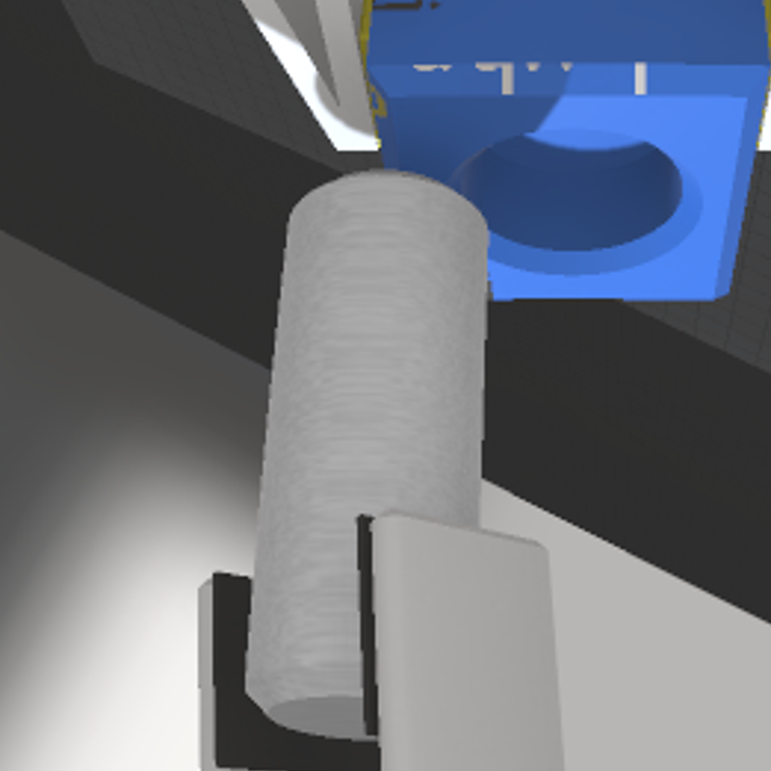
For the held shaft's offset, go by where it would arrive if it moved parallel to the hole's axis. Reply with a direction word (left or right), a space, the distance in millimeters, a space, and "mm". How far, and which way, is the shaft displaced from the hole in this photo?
left 17.5 mm
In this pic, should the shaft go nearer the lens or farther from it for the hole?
Farther
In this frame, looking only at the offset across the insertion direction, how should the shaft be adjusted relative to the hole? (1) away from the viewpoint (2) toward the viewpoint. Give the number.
1
